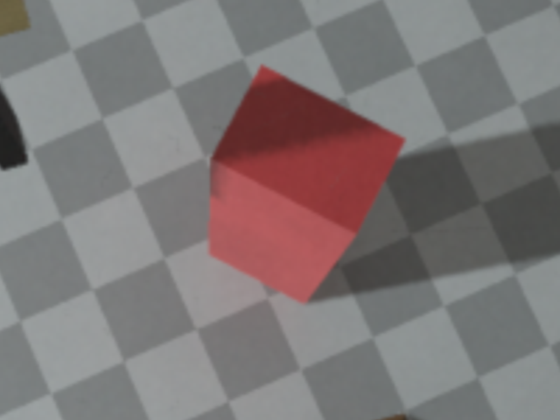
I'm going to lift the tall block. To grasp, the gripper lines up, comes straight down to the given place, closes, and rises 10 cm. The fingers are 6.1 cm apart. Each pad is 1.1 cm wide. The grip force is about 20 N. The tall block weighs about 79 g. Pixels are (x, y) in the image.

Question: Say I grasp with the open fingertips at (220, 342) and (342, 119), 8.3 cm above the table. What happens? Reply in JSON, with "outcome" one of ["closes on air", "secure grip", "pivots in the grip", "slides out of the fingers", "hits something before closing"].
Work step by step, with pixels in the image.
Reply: Way in: clear.
The fingers overlap it by 3.0 cm from their tips.
Width at the pads: 2.5 cm
Once gripped, the pads press on it head-on.
Weight: about 79 g
Center of mass: (287, 208), 0.2 cm horizontally from the middle of where it's gripped
The pads can hold that.
Answer: {"outcome": "secure grip"}
